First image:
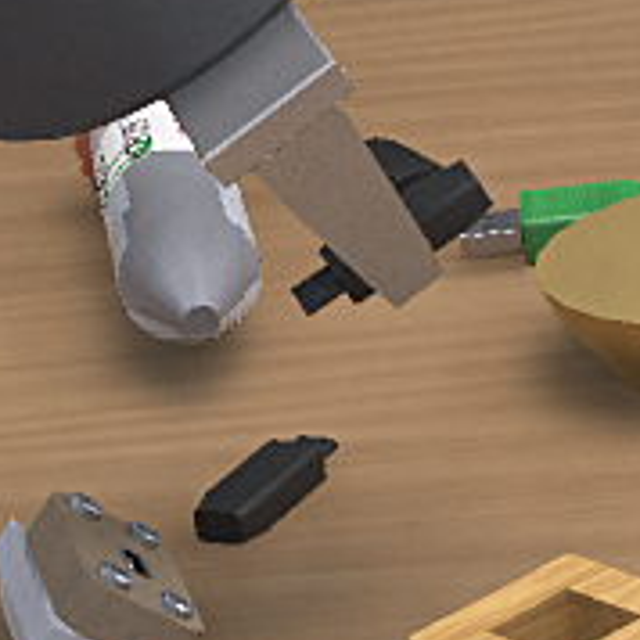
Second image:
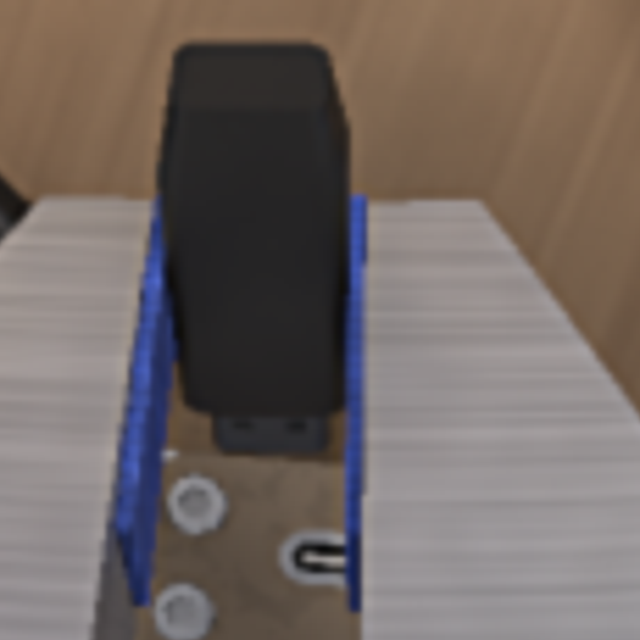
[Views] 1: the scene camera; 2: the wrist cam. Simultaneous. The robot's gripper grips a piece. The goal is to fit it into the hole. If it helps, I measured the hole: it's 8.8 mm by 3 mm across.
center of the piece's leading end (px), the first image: [299, 303]
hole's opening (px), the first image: [134, 562]
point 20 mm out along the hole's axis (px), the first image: [201, 457]
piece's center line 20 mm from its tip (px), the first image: [404, 231]
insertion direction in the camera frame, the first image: [-0.54, 0.84, 0.10]
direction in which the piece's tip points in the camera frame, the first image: [-0.82, 0.56, -0.08]
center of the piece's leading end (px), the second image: [271, 440]
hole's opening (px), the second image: [338, 559]
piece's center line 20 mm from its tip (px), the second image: [259, 244]
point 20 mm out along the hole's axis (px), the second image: [321, 522]
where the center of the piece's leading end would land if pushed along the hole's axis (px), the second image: [326, 553]
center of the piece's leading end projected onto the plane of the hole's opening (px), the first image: [135, 560]
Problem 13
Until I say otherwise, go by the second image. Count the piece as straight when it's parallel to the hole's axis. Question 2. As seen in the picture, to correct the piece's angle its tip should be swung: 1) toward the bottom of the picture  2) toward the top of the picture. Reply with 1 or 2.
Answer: 2
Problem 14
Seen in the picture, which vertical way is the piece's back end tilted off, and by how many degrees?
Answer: Up, 25°
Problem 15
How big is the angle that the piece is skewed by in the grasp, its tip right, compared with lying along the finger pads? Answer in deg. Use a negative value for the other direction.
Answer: 0
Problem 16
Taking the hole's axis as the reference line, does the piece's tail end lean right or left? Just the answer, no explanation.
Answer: right
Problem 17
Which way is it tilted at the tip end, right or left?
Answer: left
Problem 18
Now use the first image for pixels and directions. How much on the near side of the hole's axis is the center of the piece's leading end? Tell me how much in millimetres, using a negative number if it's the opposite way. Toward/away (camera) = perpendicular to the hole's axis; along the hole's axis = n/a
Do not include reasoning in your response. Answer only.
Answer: -1.3
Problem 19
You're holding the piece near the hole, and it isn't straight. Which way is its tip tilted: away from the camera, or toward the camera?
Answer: toward
